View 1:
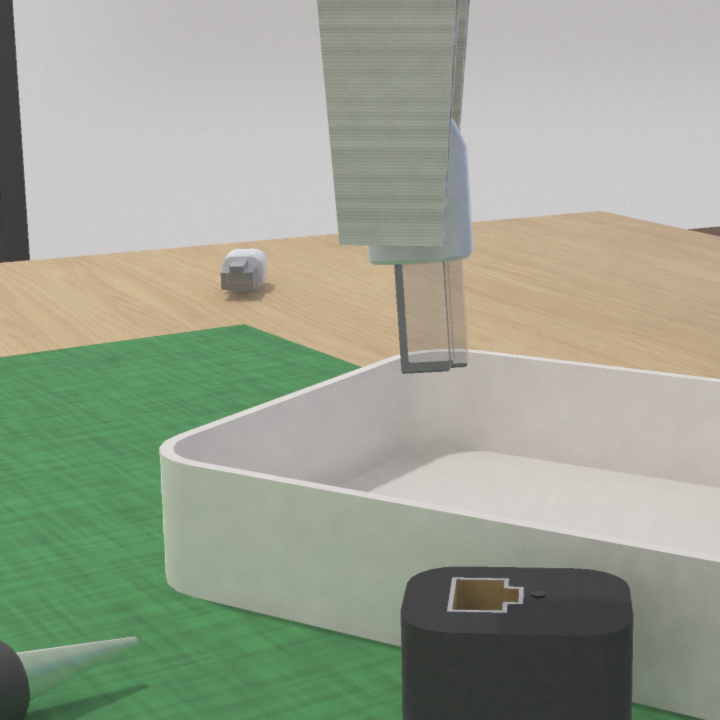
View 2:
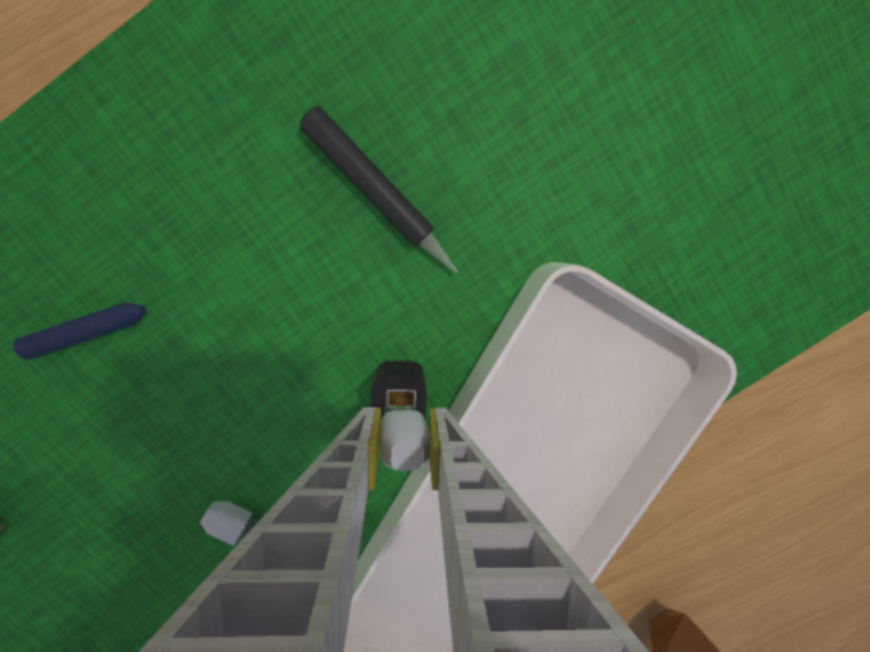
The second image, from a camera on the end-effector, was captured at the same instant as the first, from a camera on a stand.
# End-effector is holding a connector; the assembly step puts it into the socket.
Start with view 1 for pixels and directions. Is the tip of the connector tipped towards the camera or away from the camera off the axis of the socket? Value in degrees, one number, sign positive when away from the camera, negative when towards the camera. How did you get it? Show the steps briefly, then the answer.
If it were straight, the connector would be seen about 77° from end-on
It's seen about 82° from end-on
Its tail end leans 82 - 77 = 5° away from the camera, so its tip points towards the camera
=> -5
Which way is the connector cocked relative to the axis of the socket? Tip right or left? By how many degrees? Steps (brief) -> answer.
Tip at (428, 366)
10 mm back along its center line: (424, 295)
If it were straight, that would be at (427, 296)
The difference has a component of 3.9 px left
At about 7.25 px/mm, that's 3.9 / 7.25 = 0.5 mm
Its tail end leans asin(0.5 / 10) = 3° that way, so its tip points right
=> 3 deg right
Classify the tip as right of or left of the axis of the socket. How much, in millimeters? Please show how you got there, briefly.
Tip at (428, 366), socket at (478, 594)
Gap along the axis ≈ 33.6 mm
Pushed straight in, it lands at (431, 594)
Its miss has a component of 47.1 px left
Scale that way ≈ 6.98 px/mm
Offset = 47.1 / 6.98 = 6.7 mm
=> 6.7 mm left
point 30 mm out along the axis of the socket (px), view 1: (477, 391)
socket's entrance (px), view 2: (401, 398)
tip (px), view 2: (399, 414)
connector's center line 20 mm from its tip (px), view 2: (403, 435)
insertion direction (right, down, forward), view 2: [-0.06, -0.20, 0.98]
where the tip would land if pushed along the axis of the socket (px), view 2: (401, 384)
